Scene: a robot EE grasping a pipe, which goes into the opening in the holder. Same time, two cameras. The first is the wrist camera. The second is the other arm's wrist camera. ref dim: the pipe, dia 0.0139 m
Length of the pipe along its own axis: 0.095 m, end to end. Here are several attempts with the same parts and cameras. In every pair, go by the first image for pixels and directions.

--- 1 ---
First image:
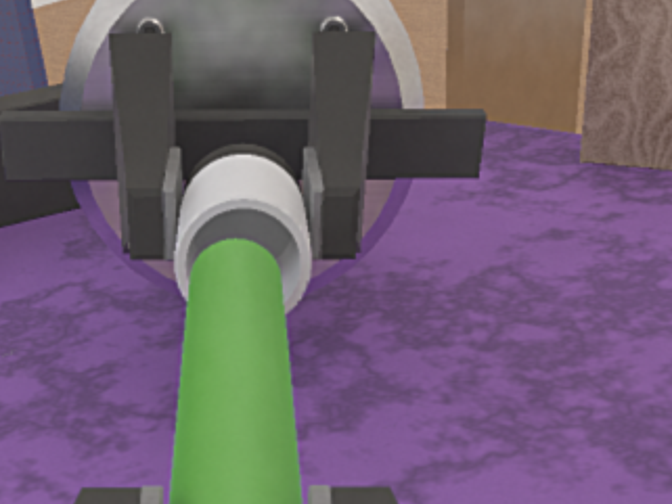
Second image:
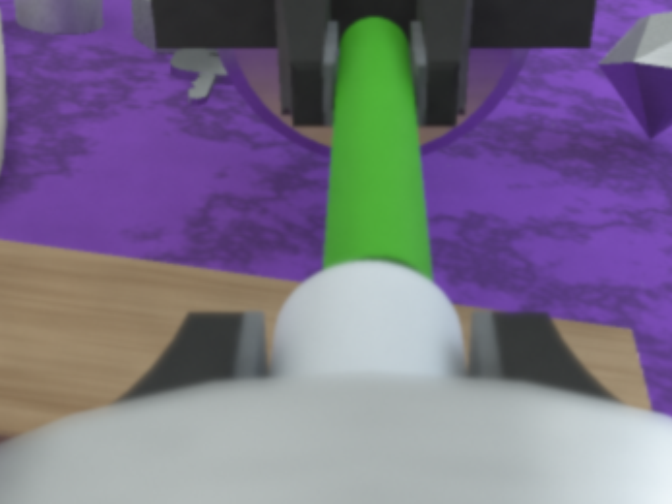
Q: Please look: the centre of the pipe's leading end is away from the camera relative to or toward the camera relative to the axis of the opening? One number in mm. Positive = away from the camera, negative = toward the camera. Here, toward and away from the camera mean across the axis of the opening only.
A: 0
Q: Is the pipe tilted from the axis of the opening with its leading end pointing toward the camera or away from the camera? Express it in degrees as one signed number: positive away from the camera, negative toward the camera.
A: 0.0
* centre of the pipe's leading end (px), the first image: [235, 284]
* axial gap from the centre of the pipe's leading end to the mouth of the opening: 8 mm

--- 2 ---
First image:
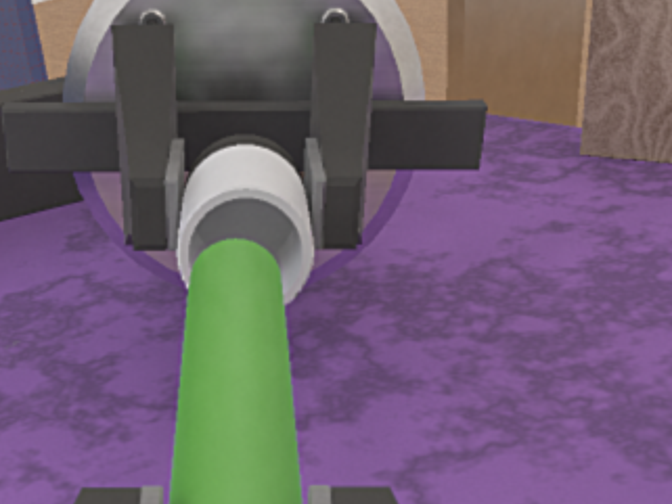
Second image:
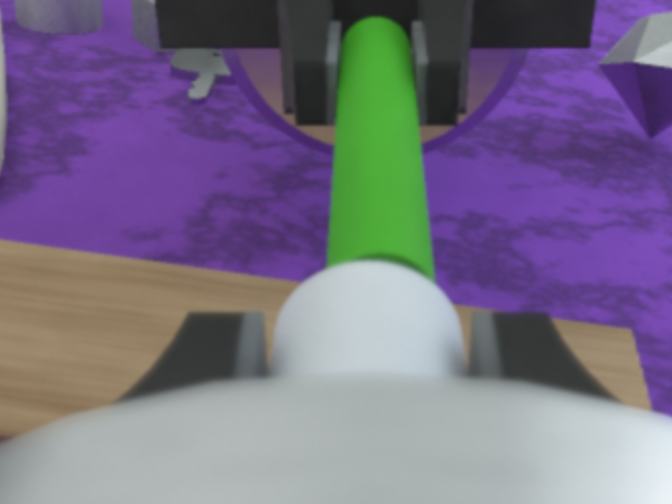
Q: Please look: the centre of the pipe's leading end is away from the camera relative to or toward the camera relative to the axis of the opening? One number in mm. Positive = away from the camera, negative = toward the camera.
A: 1
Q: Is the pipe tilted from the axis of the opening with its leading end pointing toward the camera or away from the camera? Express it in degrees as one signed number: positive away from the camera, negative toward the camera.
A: 0.2
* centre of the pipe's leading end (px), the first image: [235, 284]
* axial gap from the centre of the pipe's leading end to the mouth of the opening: 10 mm

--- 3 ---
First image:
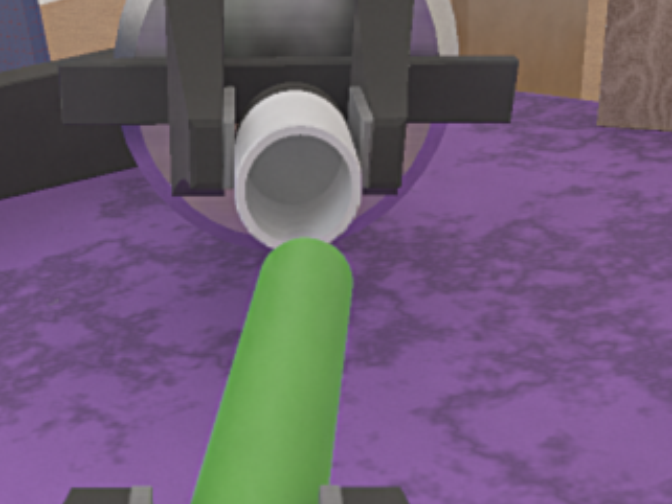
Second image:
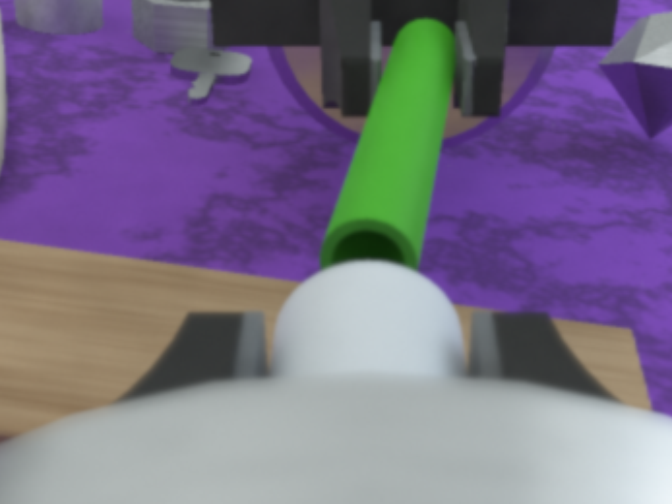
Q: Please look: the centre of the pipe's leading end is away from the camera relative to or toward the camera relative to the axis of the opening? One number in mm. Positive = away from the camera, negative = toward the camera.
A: 5
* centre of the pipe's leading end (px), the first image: [305, 283]
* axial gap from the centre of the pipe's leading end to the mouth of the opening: 28 mm

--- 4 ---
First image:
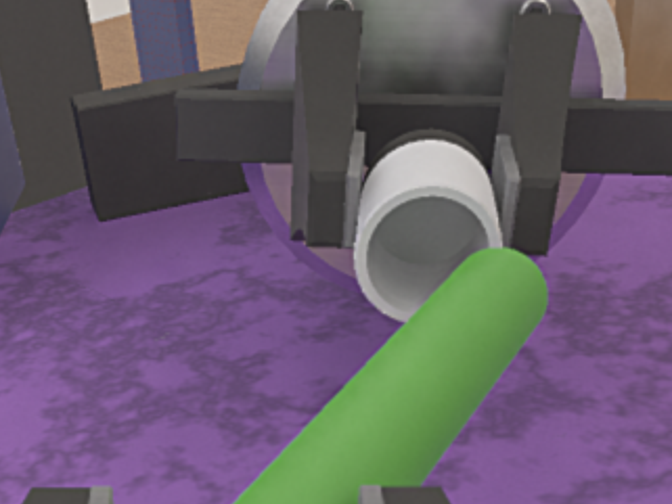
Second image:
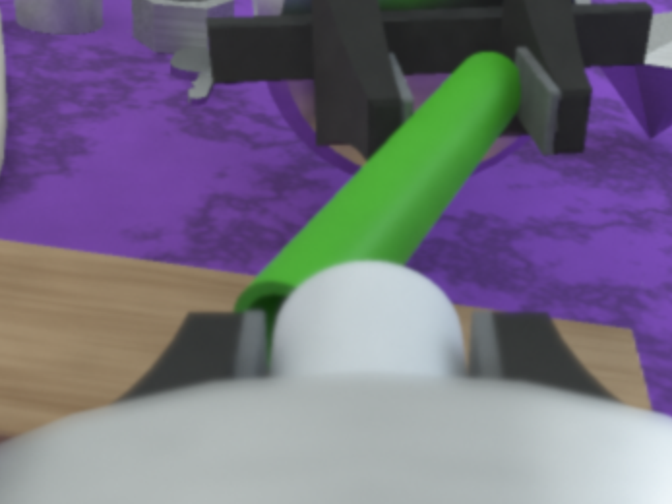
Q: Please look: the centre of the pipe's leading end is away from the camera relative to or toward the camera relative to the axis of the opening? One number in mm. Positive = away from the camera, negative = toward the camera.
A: 5
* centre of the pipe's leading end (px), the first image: [498, 295]
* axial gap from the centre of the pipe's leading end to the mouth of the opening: 6 mm

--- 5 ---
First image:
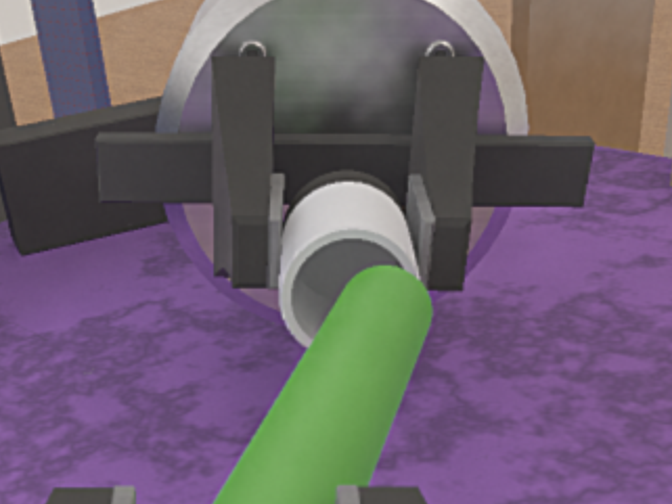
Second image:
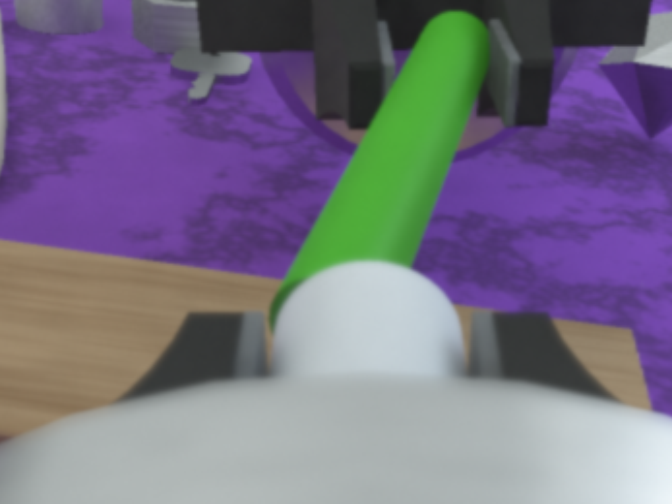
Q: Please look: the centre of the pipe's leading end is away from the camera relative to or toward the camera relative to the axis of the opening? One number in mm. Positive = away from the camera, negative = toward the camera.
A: 2
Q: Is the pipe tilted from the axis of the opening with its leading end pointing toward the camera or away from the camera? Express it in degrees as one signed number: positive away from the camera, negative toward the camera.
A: 4.9
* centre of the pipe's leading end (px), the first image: [385, 311]
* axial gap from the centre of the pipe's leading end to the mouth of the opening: 4 mm

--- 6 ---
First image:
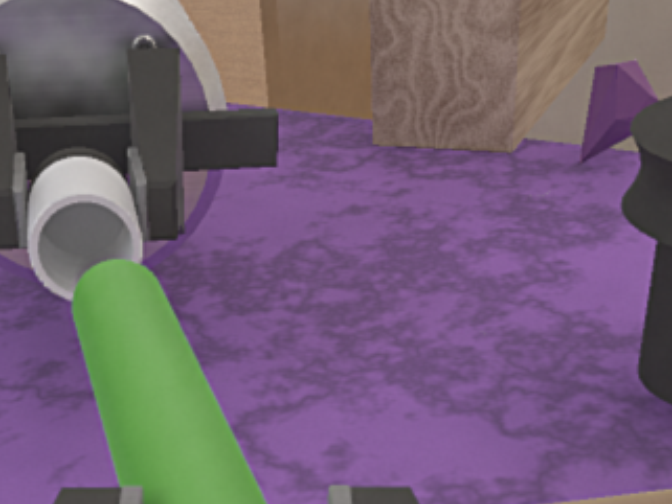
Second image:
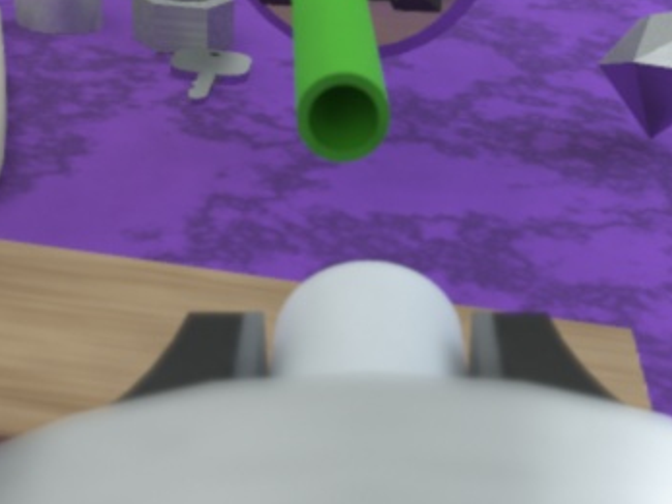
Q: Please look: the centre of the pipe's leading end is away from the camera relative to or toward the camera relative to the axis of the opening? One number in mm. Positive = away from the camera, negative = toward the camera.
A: -8
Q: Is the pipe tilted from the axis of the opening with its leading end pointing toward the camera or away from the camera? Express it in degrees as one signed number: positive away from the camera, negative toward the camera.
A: 2.5
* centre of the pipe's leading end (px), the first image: [118, 305]
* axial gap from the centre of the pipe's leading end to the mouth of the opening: 47 mm
